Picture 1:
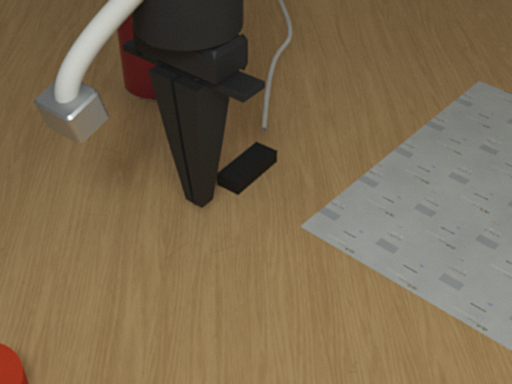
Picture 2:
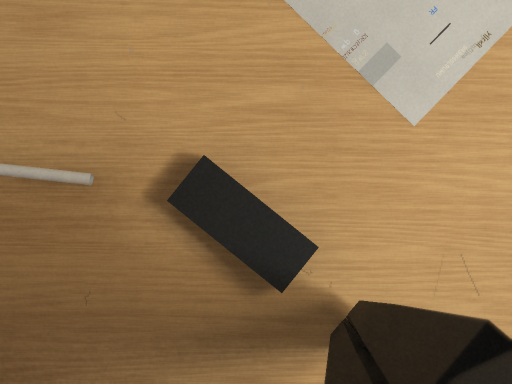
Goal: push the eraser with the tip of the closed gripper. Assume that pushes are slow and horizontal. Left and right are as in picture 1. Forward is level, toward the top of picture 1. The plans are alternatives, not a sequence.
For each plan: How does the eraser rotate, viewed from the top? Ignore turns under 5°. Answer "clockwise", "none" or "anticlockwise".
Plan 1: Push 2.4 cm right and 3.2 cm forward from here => none
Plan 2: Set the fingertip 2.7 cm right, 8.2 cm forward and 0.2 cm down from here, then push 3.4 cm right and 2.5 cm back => clockwise
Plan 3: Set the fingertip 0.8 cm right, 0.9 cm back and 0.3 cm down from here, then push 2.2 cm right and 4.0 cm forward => none
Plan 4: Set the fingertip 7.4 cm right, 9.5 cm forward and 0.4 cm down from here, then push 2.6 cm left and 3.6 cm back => none
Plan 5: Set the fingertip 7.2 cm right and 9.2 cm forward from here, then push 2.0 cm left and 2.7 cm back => none
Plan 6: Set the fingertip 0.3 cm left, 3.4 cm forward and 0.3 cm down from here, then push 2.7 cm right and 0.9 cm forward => anticlockwise
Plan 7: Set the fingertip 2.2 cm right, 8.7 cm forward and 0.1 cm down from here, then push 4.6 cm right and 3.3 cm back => clockwise
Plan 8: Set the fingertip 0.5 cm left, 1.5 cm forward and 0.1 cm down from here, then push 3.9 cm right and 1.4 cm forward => anticlockwise
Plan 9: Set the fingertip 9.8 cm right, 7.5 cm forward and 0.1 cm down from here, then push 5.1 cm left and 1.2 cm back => anticlockwise
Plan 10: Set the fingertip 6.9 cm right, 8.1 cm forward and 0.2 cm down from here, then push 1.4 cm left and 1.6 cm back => none
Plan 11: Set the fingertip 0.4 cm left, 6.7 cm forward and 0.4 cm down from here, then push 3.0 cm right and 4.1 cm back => anticlockwise
